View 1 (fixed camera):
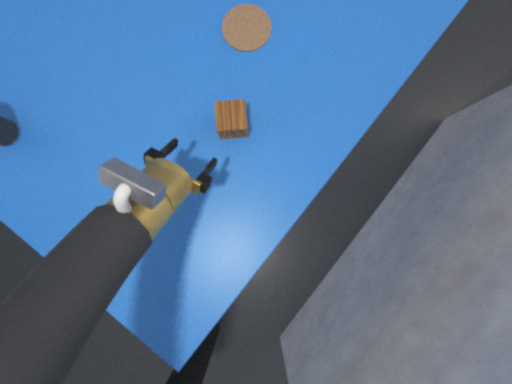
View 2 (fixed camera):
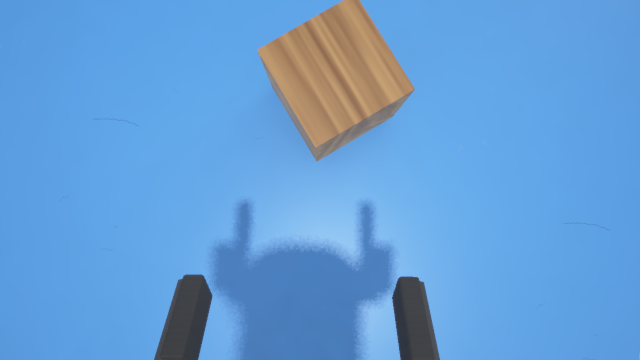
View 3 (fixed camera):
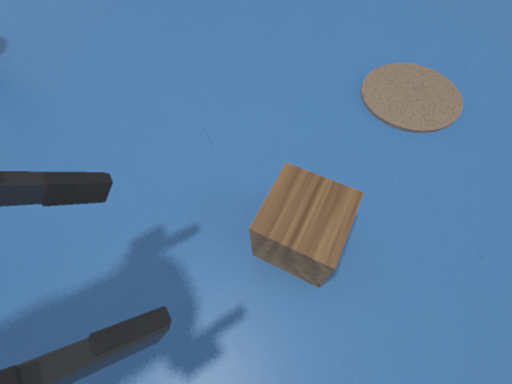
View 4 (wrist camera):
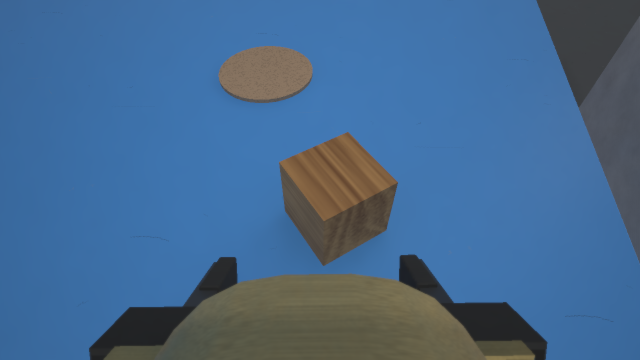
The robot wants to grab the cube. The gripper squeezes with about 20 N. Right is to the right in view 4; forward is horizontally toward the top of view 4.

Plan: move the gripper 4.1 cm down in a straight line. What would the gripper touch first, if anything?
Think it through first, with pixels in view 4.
Path of the gripper's tip: (318, 273) to (318, 314)
Height above the table: 9.6 cm to 5.5 cm
Nothing is in the way.
Answer: Nothing
